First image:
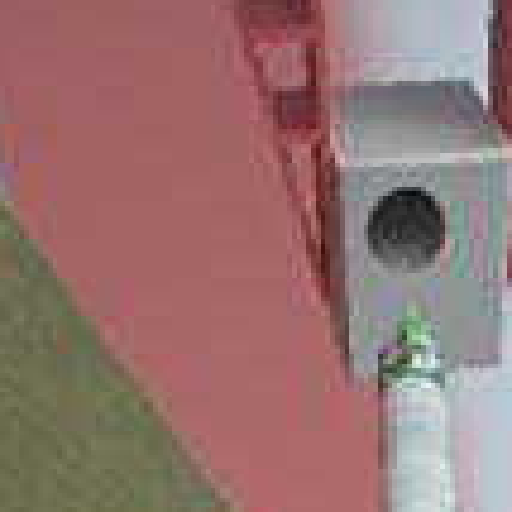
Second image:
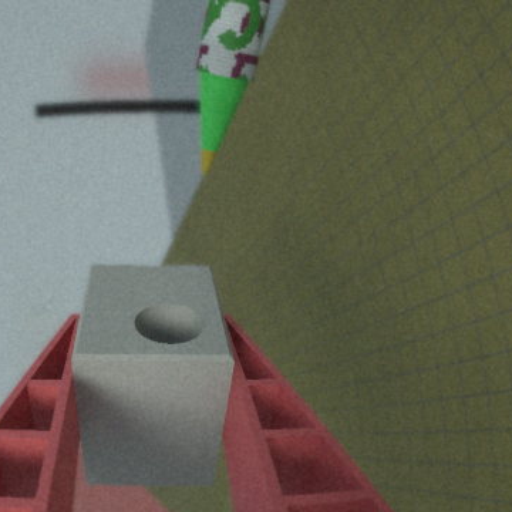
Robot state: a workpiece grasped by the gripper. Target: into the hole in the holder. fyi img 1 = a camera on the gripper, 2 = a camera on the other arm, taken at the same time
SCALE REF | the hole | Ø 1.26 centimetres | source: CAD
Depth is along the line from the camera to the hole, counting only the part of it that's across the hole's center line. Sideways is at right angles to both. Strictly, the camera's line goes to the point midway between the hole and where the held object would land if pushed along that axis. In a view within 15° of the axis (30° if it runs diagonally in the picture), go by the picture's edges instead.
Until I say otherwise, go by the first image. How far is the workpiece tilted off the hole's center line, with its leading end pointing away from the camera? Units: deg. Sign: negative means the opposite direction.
3

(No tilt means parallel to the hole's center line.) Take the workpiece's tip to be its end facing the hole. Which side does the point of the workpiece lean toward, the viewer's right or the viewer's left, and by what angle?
The viewer's right, 7°
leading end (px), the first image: (407, 311)
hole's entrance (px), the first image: (406, 231)
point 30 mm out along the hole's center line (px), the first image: (441, 316)
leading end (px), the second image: (204, 172)
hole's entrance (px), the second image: (169, 322)
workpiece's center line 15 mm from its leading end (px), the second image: (224, 77)
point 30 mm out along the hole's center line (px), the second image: (175, 158)
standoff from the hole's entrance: 27.8 mm
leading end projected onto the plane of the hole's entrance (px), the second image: (193, 322)
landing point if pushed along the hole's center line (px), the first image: (378, 233)
